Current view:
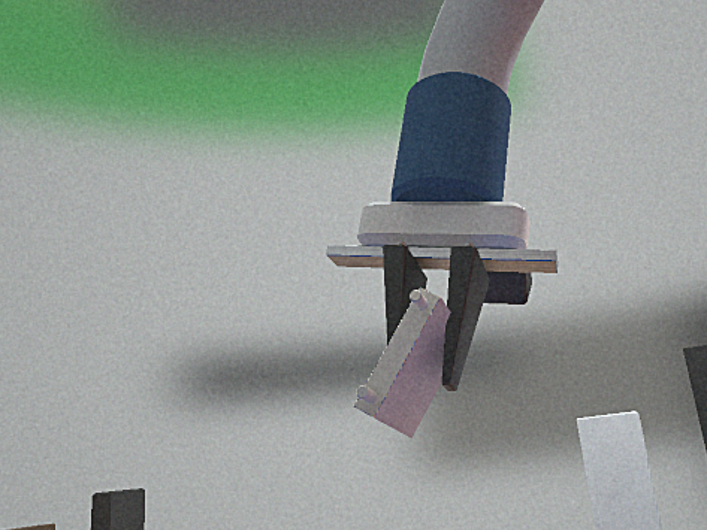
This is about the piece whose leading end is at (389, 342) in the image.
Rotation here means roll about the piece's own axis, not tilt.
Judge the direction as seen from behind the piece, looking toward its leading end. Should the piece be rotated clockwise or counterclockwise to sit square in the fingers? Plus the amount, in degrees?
22° clockwise
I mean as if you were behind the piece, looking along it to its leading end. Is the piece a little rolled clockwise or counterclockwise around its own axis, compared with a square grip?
counterclockwise
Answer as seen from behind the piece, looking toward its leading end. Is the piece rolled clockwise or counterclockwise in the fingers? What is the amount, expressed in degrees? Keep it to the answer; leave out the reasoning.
22° counterclockwise
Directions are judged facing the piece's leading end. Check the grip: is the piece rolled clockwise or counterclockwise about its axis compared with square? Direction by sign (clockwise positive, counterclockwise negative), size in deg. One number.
22
